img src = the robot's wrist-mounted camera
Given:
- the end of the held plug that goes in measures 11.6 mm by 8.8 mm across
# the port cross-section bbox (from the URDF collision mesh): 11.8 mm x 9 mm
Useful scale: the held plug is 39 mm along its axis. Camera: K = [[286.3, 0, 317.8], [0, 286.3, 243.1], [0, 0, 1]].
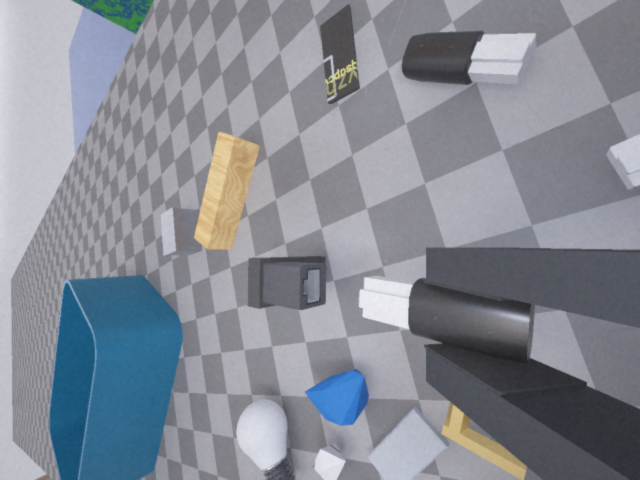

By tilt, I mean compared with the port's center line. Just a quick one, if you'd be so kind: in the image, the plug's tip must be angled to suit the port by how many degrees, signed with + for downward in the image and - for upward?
+4°
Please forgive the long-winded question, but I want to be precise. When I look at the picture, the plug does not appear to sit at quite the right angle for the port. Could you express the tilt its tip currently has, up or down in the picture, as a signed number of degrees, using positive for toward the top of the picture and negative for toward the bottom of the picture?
+4°
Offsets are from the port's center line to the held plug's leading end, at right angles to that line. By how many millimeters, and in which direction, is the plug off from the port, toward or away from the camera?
5 mm toward the camera
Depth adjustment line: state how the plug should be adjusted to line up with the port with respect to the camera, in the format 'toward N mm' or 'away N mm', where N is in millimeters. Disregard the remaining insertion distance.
away 5 mm
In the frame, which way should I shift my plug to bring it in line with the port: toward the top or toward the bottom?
top
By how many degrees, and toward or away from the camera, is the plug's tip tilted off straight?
2 degrees, away from the camera.
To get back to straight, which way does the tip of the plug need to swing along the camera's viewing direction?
Toward the camera
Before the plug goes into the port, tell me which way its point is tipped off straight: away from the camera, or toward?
Away
